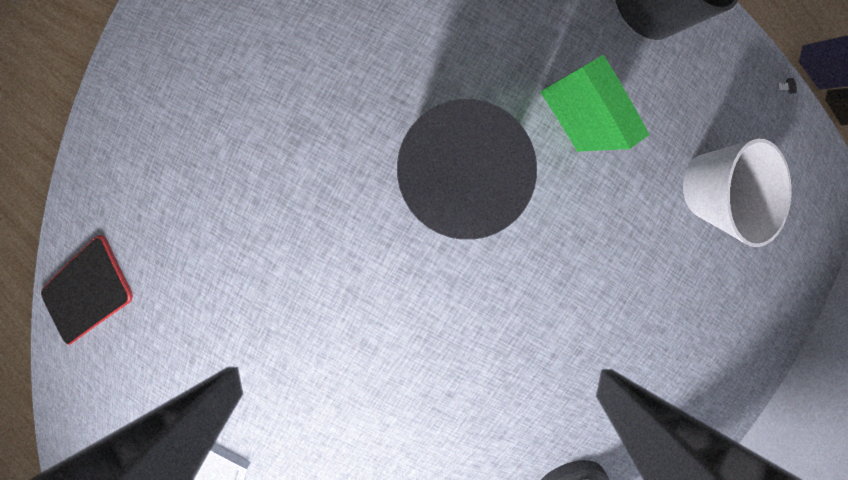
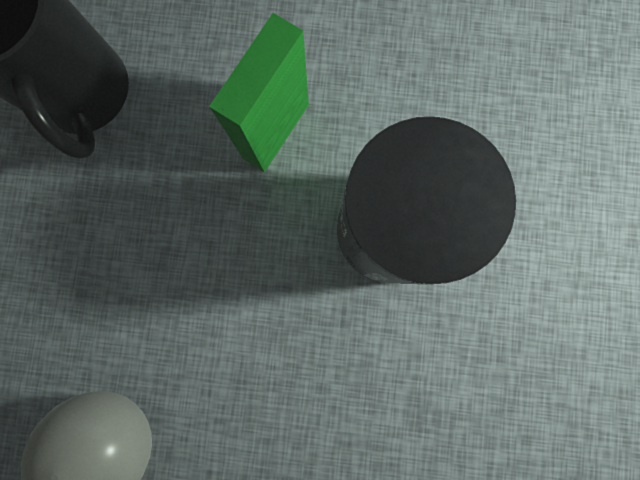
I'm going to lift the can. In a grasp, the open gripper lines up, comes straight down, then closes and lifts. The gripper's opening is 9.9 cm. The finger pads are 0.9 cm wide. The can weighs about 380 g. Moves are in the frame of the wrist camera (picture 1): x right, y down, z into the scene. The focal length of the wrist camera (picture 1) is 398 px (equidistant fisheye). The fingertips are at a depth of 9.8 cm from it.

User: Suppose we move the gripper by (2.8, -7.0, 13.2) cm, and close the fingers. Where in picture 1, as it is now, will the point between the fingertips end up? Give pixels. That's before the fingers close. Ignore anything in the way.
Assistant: (470, 187)

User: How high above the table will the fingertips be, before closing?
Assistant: 8.4 cm

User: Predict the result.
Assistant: It's held firmly, and lifts cleanly.

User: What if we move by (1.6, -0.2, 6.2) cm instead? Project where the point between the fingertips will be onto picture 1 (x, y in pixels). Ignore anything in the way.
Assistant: (459, 331)

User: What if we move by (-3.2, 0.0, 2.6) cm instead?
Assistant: (322, 360)
